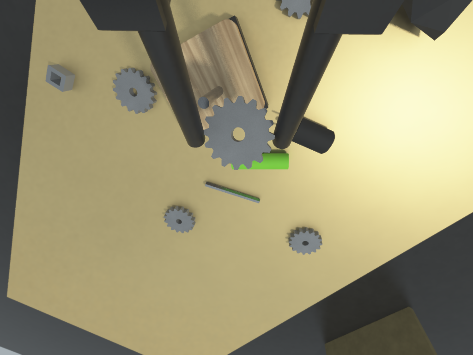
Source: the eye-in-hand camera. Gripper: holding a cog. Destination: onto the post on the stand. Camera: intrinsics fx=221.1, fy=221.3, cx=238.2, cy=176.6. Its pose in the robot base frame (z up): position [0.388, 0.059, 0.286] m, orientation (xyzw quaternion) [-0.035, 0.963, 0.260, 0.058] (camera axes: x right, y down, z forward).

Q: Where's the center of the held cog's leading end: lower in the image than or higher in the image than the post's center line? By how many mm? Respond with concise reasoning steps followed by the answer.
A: Leading end at [239, 133], post at [203, 102]
Gap along the axis ≈ 21.2 mm
Pushed straight on, it lands at [242, 125]
Its miss has a component of 21.1 px down in the image
Scale that way ≈ 1.23 px/mm
Offset = 21.1 / 1.23 = 17.2 mm
=> 17.2 mm lower
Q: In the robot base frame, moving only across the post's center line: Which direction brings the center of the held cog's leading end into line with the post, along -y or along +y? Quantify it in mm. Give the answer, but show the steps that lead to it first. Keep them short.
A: Move right ≈ -32.3 mm, along [-1.00, -0.04, 0.00]
Move down in the image ≈ -17.2 mm, along [-0.04, 1.00, 0.00]
y: -32.3 × -0.04 + -17.2 × 1.0 = -15.9 mm
=> 15.9 mm -y
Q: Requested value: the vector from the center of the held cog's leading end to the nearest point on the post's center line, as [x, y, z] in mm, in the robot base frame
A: [32.9, -16.0, 0.0]
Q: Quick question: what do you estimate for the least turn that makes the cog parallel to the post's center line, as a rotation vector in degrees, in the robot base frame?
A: [-14, -2, 0]
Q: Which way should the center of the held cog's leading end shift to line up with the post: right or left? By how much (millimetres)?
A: 32.3 mm left
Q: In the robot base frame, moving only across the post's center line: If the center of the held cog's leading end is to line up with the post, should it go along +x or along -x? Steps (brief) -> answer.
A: Move right ≈ -32.3 mm, along [-1.00, -0.04, 0.00]
Move down in the image ≈ -17.2 mm, along [-0.04, 1.00, 0.00]
x: -32.3 × -1.0 + -17.2 × -0.04 = 33.0 mm
=> +x
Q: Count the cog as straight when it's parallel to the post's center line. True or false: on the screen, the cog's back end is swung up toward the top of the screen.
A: True
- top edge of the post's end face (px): [203, 96]
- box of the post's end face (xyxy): [197, 96, 209, 108]
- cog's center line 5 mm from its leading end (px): [238, 134]
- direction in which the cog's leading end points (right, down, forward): [0.15, -0.26, 0.95]
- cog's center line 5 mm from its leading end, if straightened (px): [238, 135]
